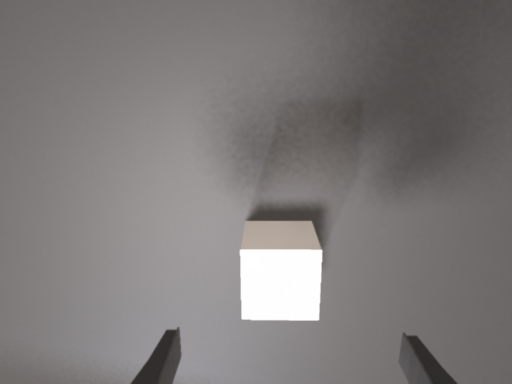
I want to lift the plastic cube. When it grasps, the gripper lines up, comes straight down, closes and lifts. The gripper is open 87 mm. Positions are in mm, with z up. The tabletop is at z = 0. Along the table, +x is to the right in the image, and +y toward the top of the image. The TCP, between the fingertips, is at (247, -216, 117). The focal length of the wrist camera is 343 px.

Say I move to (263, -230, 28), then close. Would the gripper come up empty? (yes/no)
no
